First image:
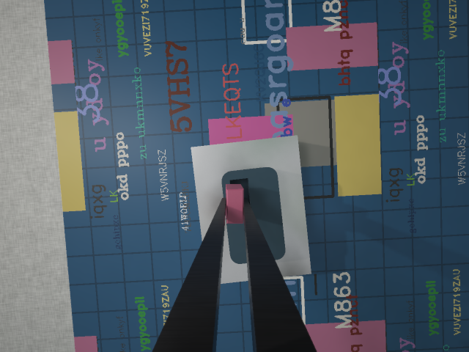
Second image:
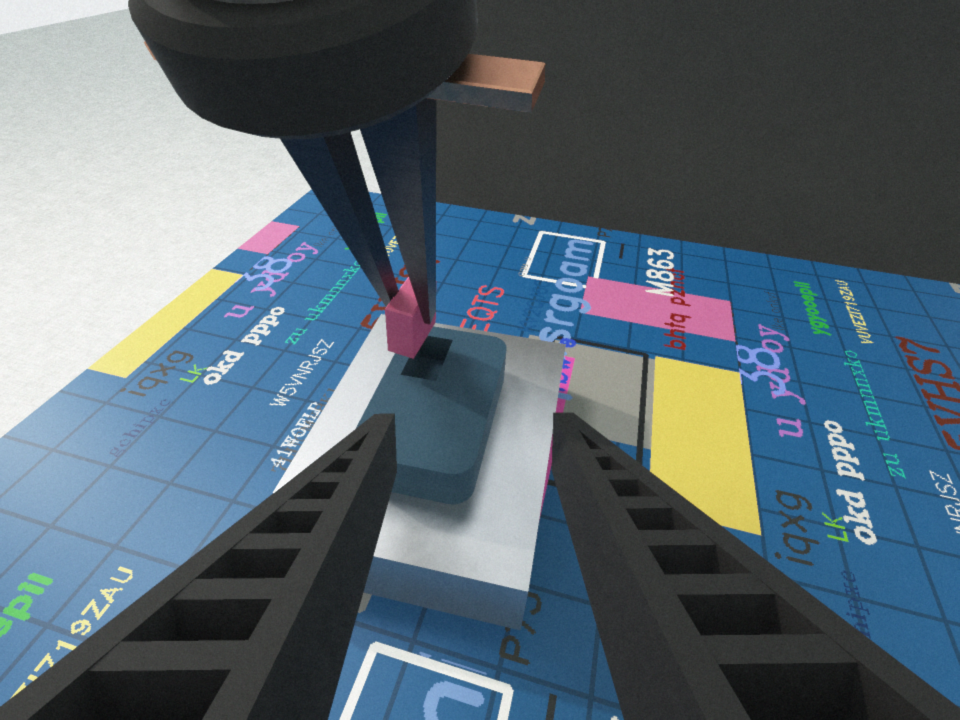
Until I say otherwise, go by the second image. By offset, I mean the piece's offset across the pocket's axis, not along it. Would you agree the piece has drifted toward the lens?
No
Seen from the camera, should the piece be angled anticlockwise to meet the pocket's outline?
Yes
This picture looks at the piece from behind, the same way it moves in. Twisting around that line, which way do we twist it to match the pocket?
Counterclockwise.
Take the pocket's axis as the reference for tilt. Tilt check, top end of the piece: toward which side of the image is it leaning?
Right
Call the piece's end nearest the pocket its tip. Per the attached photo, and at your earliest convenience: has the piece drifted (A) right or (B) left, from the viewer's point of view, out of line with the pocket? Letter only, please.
B
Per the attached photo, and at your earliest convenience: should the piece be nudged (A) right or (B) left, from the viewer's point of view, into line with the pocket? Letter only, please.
A
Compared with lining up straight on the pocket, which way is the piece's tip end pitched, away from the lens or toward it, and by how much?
Away from the lens, 5°
